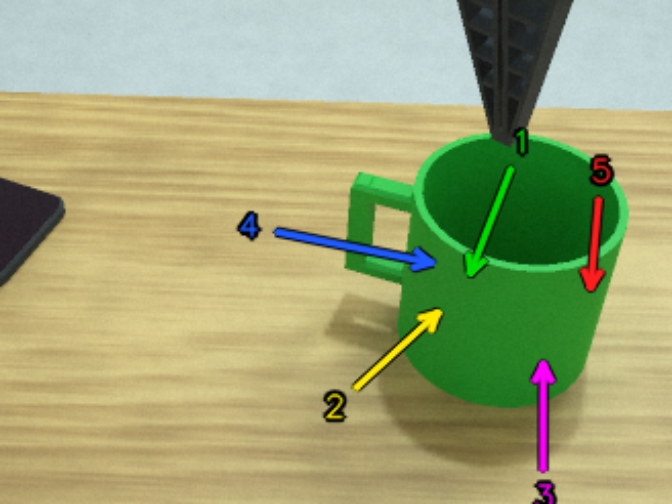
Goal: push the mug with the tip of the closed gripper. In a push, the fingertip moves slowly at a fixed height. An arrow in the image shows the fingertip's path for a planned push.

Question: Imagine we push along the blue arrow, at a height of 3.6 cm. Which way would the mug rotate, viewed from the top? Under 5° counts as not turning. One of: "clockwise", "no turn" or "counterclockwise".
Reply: no turn
